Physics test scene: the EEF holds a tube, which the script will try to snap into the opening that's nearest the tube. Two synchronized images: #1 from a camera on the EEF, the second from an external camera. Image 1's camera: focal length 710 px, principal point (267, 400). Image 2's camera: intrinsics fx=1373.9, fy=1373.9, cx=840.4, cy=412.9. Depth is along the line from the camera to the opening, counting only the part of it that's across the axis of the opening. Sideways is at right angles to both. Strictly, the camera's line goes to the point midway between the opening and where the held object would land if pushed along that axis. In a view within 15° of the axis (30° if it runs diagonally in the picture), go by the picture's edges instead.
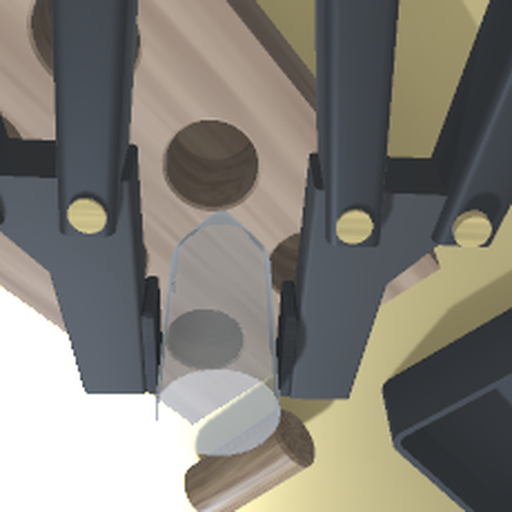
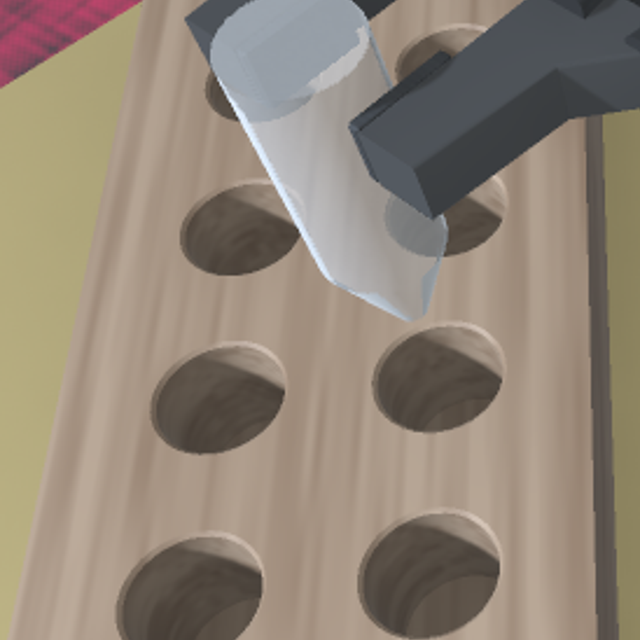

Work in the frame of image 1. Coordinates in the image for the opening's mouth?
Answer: (211, 167)
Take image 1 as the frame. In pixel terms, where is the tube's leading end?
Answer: (221, 220)
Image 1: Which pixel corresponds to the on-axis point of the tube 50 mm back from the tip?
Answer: (218, 391)
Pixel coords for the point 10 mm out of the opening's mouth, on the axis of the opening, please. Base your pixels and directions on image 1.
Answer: (210, 189)
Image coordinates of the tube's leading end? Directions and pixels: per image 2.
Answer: (412, 308)
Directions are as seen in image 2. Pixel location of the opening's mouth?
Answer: (439, 375)
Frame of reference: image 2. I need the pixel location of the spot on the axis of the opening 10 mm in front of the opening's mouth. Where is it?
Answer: (423, 342)
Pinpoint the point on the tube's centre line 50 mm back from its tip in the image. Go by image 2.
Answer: (304, 73)
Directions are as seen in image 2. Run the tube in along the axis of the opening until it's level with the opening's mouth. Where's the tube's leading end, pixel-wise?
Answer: (448, 384)
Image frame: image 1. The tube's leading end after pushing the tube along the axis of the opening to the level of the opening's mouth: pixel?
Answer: (222, 169)
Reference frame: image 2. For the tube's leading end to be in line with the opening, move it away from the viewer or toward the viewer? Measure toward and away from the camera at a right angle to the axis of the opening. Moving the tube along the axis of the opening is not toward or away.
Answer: away
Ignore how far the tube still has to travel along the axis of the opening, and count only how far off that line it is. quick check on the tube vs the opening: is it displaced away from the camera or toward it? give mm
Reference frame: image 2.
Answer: toward the camera, 2.4 mm
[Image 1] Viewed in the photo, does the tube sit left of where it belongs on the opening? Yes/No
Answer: No
